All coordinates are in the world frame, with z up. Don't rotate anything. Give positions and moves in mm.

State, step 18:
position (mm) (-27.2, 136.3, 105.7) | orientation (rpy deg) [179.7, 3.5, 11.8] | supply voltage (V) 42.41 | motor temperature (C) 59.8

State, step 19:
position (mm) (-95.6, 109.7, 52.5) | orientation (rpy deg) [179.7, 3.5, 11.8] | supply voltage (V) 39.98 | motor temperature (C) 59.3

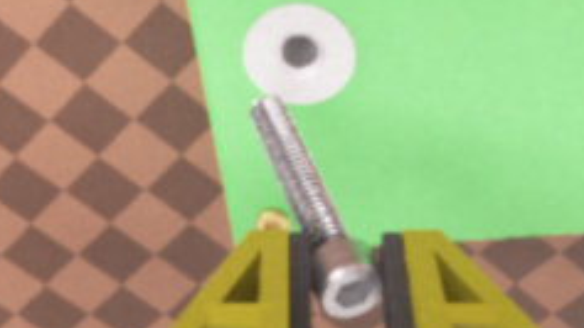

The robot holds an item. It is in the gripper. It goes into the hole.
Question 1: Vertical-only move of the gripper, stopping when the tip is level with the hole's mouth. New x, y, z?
(-95.6, 109.7, 41.3)
